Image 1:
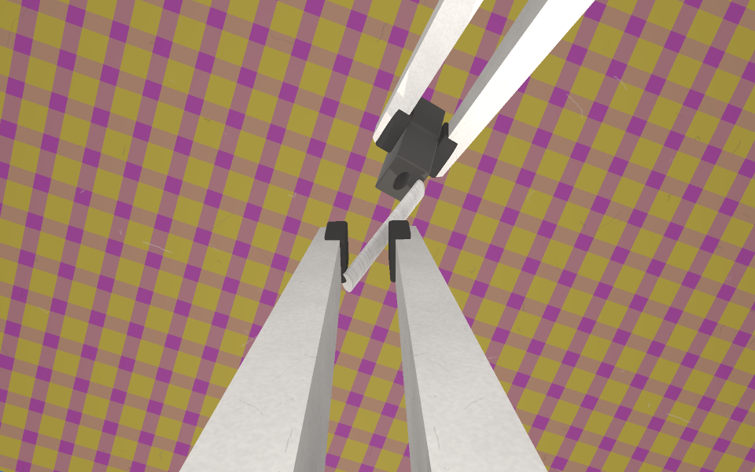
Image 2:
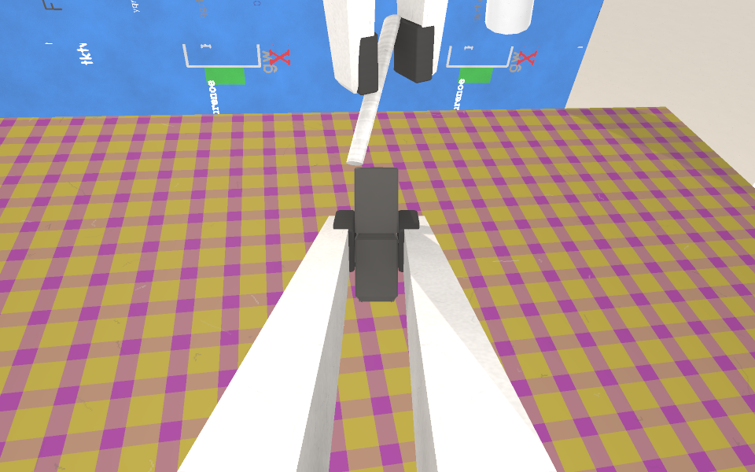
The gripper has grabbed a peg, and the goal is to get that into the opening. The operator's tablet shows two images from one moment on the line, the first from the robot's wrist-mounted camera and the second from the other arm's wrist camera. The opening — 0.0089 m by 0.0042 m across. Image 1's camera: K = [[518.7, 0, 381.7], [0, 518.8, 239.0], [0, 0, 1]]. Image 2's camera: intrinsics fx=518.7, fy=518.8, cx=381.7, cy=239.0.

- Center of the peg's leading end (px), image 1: (419, 189)
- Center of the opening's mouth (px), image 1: (401, 181)
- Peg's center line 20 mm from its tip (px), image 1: (388, 230)
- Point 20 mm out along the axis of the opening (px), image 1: (388, 224)
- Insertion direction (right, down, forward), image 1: [0.22, -0.71, 0.67]
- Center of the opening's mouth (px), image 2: (376, 167)
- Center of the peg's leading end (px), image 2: (354, 163)
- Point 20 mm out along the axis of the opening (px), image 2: (376, 94)
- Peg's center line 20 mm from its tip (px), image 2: (372, 95)
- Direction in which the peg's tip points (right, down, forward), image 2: [-0.25, 0.97, -0.04]
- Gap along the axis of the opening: 1.1 mm
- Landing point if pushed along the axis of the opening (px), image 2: (354, 167)
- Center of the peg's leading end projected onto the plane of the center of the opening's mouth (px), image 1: (420, 187)
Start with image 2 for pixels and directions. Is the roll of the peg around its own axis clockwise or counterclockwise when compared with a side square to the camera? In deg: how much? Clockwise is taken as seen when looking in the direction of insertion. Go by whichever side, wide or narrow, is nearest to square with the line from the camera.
23° counterclockwise
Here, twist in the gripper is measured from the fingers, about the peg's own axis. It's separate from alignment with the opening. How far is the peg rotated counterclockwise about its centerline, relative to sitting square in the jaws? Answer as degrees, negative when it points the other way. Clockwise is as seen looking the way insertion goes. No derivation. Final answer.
1
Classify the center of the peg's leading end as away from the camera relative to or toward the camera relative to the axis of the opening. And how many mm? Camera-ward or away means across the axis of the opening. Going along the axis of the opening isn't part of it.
1.4 mm toward
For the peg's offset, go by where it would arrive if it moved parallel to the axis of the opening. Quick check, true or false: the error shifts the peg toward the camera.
True
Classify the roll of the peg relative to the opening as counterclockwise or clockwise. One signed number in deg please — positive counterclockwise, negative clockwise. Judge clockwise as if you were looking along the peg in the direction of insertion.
27
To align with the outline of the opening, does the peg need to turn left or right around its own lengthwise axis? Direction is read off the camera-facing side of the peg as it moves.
Left
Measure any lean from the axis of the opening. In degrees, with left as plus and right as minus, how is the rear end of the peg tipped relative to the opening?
-15°
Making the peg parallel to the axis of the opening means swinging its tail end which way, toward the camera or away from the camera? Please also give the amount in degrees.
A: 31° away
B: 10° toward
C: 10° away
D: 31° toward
B
